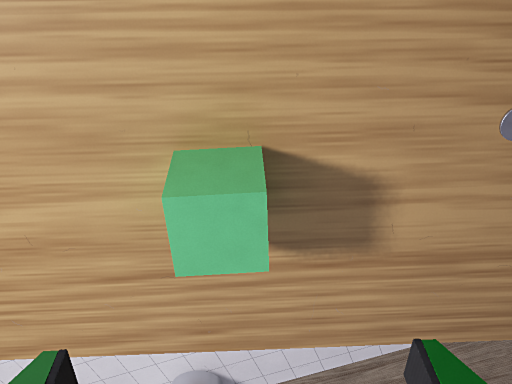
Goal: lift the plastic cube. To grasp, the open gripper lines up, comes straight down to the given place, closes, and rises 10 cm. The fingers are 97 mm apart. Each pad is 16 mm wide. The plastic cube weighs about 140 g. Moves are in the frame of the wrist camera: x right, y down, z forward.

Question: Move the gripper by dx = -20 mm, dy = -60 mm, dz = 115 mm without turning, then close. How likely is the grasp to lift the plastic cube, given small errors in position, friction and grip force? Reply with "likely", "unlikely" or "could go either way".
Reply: could go either way
